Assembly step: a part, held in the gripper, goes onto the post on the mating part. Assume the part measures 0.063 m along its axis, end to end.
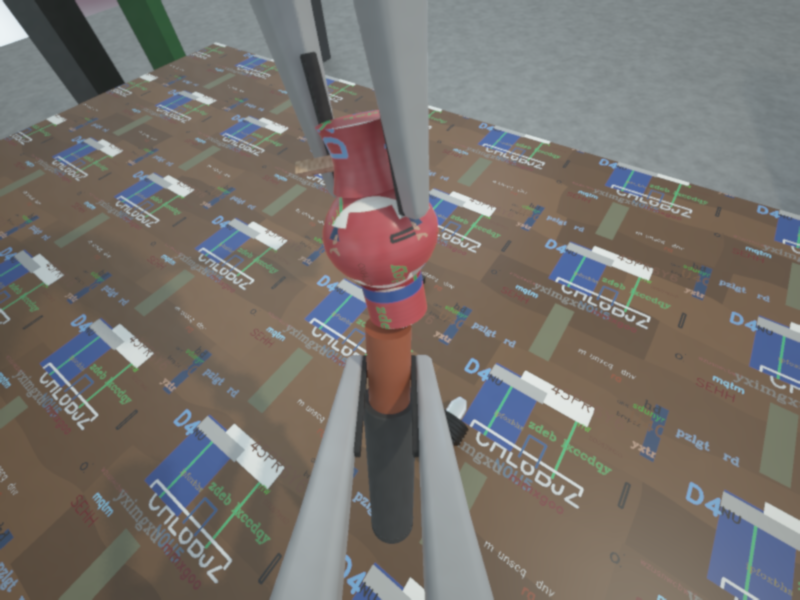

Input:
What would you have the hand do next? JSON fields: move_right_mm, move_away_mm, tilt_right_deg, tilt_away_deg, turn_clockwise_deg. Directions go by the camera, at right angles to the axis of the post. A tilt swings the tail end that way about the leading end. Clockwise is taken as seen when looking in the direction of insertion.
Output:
{"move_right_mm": -3.7, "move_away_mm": -2.6, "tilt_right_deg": 10, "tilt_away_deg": 2, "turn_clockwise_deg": 0}
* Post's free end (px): x=388, y=325
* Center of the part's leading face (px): x=398, y=310
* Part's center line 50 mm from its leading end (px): x=366, y=169
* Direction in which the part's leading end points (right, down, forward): [0.18, 0.81, 0.55]
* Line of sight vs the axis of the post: 54°
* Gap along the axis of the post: 5 mm
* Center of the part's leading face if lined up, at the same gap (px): x=387, y=315
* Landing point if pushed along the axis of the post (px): x=398, y=321
